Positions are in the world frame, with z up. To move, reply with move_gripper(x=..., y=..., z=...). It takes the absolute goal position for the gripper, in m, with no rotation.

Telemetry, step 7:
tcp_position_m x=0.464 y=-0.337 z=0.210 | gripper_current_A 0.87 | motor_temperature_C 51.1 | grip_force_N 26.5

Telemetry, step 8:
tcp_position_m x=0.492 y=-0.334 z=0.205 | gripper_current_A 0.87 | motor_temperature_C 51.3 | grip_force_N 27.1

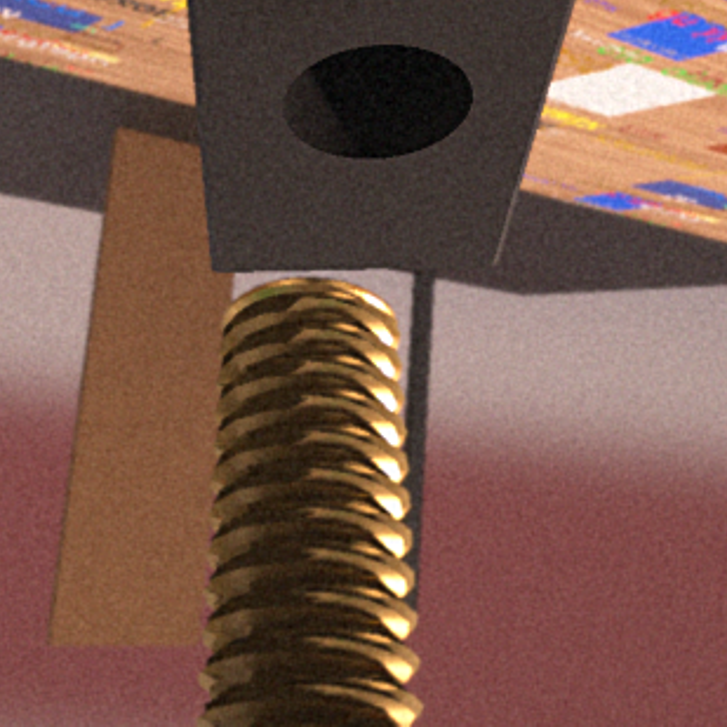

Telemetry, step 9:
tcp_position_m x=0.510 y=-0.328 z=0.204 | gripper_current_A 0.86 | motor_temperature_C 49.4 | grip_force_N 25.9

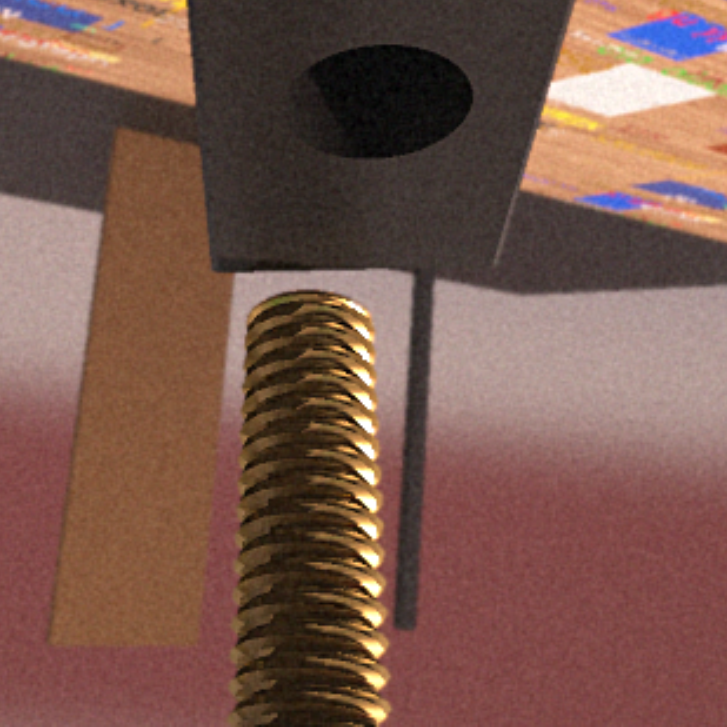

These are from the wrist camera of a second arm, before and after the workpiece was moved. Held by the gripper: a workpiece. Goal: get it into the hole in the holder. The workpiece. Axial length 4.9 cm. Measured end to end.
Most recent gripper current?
0.86 A
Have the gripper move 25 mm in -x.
move_gripper(x=0.485, y=-0.328, z=0.204)
